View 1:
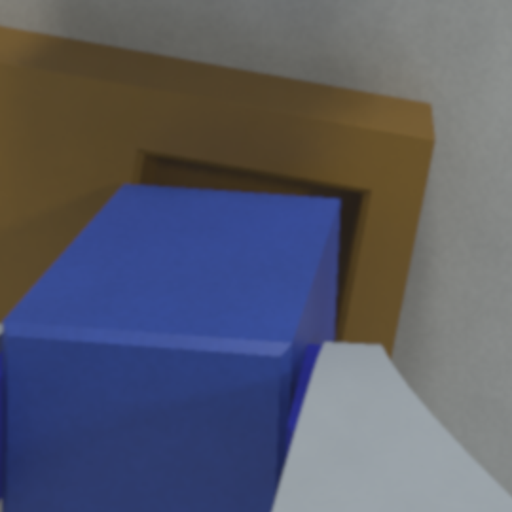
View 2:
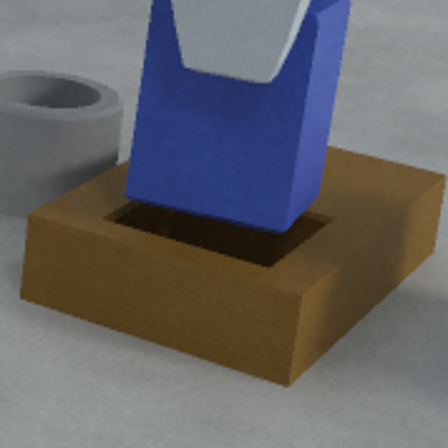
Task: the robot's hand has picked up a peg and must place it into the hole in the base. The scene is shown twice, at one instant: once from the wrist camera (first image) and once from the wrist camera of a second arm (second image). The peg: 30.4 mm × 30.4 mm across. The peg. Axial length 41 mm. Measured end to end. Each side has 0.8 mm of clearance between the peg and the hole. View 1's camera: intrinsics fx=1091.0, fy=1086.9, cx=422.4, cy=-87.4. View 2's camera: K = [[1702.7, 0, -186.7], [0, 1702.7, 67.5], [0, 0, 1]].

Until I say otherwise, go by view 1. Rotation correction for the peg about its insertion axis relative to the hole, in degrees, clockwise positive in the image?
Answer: +8

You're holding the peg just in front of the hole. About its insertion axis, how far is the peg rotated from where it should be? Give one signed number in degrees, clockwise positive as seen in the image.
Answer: -8°

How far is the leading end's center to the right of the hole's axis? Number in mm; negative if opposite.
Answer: -0.1

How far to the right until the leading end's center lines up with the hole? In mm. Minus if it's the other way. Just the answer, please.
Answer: +0.1

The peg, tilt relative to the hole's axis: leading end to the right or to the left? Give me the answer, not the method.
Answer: right

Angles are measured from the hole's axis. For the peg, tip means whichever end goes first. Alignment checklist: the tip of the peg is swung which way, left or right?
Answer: right

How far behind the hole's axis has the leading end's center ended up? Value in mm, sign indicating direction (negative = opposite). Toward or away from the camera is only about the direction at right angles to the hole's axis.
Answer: -0.1

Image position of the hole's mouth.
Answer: (234, 280)

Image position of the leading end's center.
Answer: (230, 291)

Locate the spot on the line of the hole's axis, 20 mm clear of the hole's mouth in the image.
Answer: (211, 352)

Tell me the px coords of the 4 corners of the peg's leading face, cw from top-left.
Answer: (133, 188), (333, 202), (325, 393), (129, 377)

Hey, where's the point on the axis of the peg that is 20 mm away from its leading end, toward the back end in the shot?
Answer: (193, 366)

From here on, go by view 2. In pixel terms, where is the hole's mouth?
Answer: (219, 218)

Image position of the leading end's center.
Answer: (222, 200)

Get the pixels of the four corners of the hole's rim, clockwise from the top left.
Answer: (108, 218), (178, 177), (328, 218), (266, 265)

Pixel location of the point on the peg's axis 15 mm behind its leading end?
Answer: (234, 125)

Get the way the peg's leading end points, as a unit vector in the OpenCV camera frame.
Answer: [-0.10, 0.97, 0.22]

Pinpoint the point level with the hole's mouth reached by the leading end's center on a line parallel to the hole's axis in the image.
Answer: (220, 218)

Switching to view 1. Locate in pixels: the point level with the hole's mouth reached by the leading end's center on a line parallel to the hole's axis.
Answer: (234, 279)
